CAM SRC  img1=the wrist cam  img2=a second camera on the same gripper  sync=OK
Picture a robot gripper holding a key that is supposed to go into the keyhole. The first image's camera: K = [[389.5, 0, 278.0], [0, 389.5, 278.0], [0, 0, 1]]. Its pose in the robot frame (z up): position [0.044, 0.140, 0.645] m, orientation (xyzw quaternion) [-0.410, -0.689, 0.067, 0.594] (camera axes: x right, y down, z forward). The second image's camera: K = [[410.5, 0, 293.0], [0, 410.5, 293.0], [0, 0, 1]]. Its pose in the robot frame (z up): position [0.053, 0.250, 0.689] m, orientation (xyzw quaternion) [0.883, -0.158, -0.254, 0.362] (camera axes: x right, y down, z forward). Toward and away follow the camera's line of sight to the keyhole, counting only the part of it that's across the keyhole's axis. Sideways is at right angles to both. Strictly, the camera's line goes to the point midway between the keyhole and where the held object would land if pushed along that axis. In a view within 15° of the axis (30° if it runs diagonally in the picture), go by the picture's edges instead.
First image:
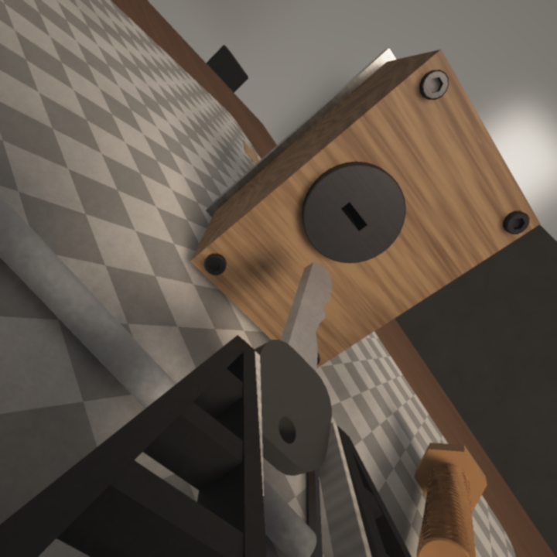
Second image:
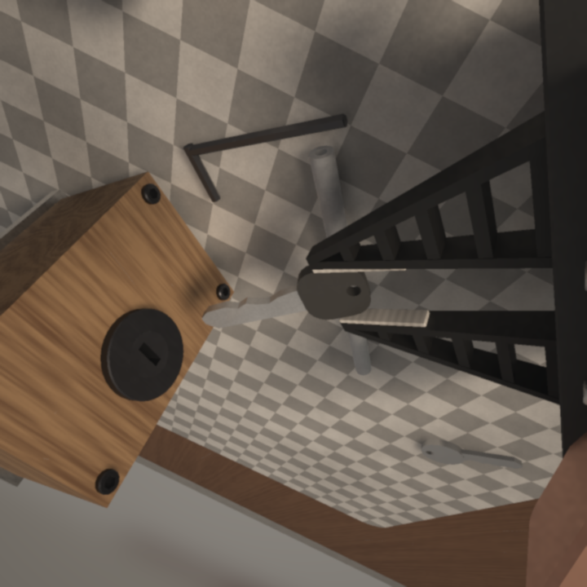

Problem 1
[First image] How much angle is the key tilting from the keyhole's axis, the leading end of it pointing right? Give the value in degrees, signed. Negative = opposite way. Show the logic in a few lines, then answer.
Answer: Leading end at (321, 270)
50 mm back along its center line: (275, 443)
If it were straight, that would be at (356, 421)
The difference has a component of 86.8 px left
At about 6.66 px/mm, that's 86.8 / 6.66 = 13.0 mm
Its tail end leans asin(13.0 / 50) = 15° that way, so its leading end points right
So: 15
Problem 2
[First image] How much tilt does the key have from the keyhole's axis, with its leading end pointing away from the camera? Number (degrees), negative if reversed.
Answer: -2
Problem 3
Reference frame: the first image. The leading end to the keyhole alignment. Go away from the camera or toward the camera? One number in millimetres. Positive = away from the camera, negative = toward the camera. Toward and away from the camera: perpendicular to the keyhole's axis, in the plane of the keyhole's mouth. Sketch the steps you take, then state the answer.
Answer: The first image: leading end at (321, 270), keyhole at (354, 216)
The second image: leading end at (204, 318), keyhole at (149, 354)
Let g be the gap along the axis, d the offset away from the first image's camera, and s the offset to the right in the first image
s ≈ -13.2 mm
In the first image it looks 7.6 mm out along the axis: 0.35 g + 0.92 d + 0.16 s = 7.6
In the second image it looks 15.4 mm out along the axis: 0.63 g - 0.48 d - 0.61 s = 15.4
Solving: g = 15.3 mm, d = 4.7 mm
So: -4.7
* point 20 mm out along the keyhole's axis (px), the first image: (369, 242)
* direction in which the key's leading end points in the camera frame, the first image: [0.23, -0.54, 0.81]
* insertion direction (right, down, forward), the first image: [0.00, -0.44, 0.90]
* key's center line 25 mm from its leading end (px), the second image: (277, 302)
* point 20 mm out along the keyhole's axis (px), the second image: (195, 356)
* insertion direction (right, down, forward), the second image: [-0.85, 0.05, 0.53]
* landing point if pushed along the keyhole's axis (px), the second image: (171, 319)
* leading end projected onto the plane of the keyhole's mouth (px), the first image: (316, 248)
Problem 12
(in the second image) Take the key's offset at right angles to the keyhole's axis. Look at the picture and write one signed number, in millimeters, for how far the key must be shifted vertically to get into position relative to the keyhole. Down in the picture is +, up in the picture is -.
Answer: +11.4 mm
